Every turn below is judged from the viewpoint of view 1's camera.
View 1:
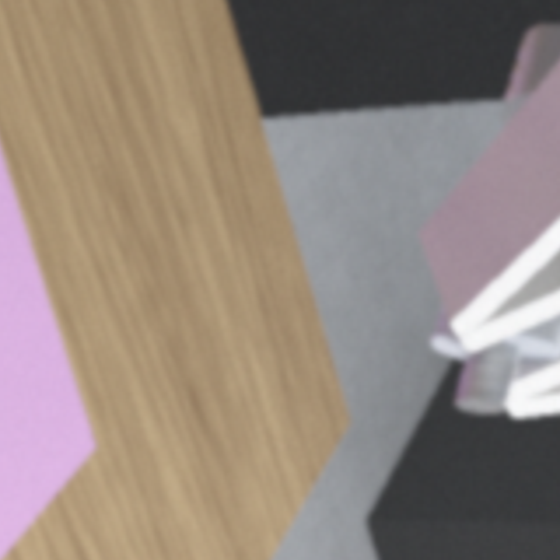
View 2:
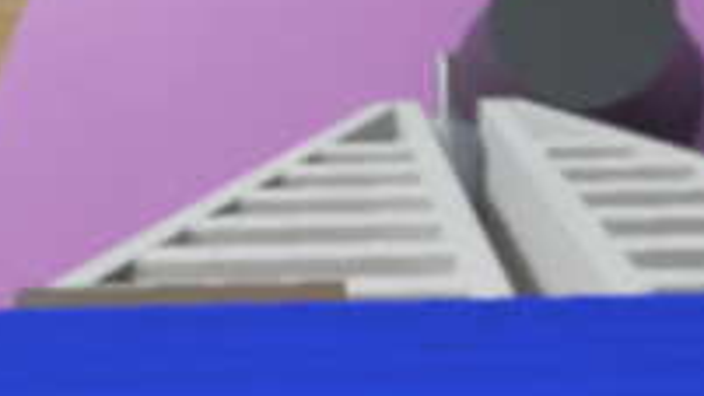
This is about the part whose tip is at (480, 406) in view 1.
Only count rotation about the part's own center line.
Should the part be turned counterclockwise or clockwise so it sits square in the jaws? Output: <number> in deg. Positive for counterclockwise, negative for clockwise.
15
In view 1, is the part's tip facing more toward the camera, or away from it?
Toward
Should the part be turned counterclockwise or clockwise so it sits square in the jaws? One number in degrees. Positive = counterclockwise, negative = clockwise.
15
